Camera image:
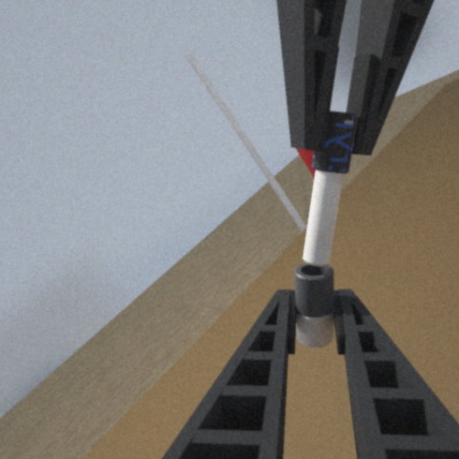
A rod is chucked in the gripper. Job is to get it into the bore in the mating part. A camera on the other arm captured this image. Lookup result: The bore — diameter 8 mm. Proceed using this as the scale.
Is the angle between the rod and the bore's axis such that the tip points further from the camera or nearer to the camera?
Nearer
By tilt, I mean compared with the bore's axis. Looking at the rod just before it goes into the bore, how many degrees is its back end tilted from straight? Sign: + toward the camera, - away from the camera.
-7°
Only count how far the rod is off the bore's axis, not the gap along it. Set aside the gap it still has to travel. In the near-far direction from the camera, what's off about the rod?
It's too near the camera.
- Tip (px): [315, 262]
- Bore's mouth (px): [314, 269]
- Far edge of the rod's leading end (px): [315, 259]
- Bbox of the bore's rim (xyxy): [300, 264, 327, 276]
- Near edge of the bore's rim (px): [314, 276]
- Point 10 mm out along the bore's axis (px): [313, 238]
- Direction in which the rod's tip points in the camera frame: [-0.11, 0.96, 0.27]
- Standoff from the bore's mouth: 2.9 mm
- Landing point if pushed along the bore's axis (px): [315, 271]
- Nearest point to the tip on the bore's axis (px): [313, 261]
